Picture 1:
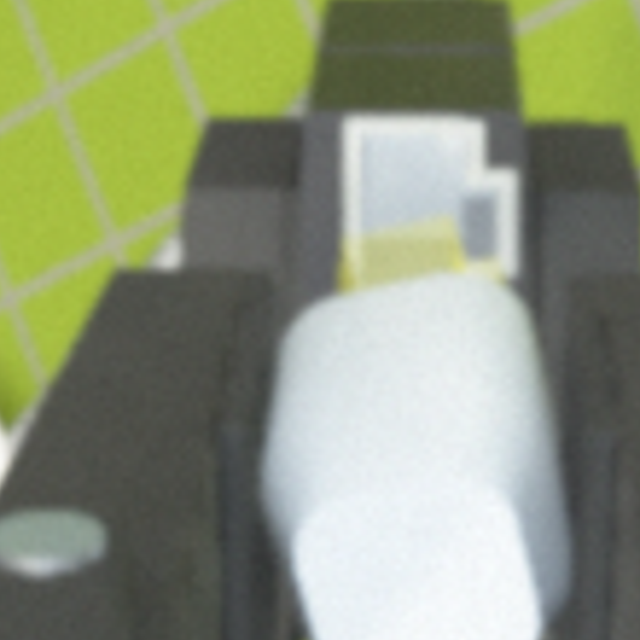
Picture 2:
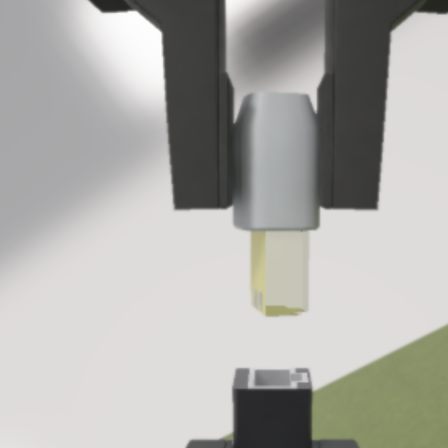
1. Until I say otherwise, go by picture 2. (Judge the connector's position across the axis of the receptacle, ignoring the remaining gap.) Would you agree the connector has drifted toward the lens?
Yes
